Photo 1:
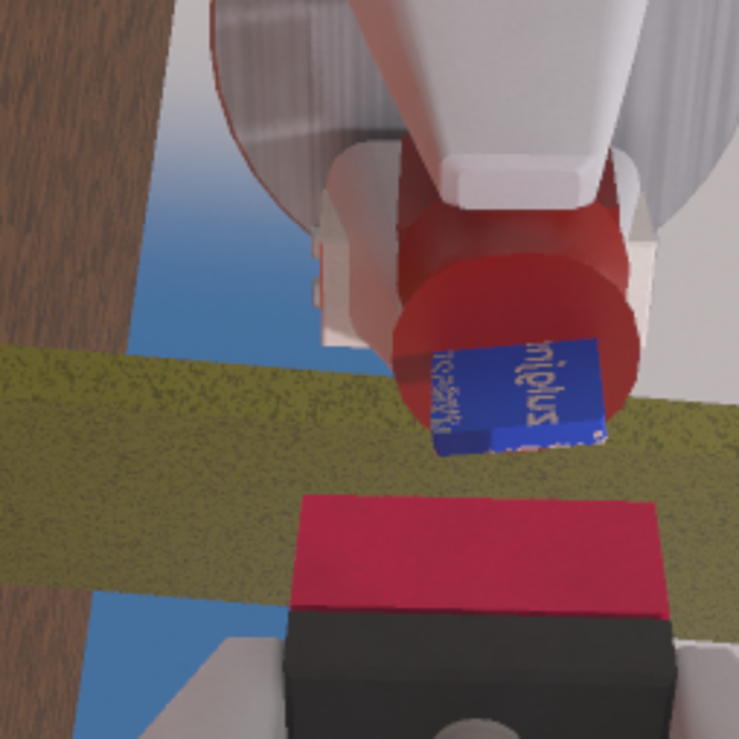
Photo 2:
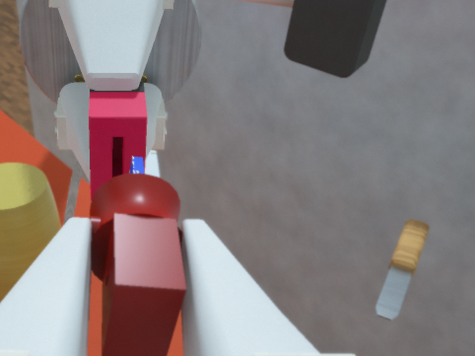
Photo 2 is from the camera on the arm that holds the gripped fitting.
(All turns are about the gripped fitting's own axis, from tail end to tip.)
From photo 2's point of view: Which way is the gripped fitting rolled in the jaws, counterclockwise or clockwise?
clockwise

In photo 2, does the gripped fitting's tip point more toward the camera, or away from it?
away
